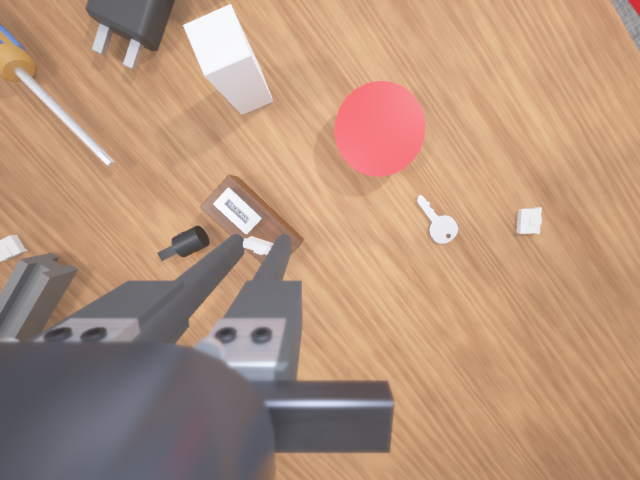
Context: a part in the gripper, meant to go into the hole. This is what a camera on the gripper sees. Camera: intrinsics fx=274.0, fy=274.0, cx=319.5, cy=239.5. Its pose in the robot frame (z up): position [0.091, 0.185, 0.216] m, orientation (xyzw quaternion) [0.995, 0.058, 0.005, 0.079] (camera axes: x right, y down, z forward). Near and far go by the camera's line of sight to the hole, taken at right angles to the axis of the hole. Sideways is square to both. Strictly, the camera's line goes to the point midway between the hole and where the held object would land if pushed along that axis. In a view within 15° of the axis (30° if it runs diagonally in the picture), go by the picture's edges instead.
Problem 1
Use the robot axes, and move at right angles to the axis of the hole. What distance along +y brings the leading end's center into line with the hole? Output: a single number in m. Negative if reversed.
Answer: 0.018
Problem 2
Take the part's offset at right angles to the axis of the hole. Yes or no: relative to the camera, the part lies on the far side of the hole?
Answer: No
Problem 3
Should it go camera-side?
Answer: No.
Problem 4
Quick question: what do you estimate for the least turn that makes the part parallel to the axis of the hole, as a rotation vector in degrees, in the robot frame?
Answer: [0, 0, 0]
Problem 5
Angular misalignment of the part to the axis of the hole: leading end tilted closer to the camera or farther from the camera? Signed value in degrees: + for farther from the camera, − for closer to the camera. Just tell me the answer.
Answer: 0
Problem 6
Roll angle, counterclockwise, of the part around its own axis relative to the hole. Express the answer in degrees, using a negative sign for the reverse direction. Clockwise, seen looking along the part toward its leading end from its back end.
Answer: 25
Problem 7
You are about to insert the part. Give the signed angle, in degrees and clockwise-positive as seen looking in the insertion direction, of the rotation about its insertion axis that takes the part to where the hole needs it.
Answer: +25°
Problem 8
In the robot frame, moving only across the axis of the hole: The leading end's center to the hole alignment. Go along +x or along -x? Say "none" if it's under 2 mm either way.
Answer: -x
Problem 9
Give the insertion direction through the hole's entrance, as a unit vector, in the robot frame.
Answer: [0.00, 0.00, -1.00]
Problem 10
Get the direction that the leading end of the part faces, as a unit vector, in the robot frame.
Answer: [0.00, 0.00, -1.00]
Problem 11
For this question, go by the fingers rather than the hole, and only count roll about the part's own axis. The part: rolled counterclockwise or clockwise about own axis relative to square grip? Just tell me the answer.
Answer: clockwise
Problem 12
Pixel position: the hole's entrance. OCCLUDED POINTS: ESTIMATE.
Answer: [237, 211]
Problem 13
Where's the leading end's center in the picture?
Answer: [264, 243]
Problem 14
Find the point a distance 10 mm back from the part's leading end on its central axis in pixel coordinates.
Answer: [261, 246]
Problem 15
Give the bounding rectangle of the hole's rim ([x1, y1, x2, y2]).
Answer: [223, 198, 250, 224]
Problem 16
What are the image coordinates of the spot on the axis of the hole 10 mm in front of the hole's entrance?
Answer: [232, 212]
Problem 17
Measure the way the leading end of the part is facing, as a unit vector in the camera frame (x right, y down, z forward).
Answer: [0.00, -0.16, 0.99]
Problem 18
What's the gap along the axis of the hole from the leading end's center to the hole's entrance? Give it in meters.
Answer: 0.011 m
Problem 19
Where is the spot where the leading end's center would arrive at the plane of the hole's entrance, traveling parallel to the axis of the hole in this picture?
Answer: [267, 241]
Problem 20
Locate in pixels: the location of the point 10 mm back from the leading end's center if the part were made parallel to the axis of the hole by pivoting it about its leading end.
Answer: [261, 246]
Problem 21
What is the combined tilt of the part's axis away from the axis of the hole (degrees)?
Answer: 0
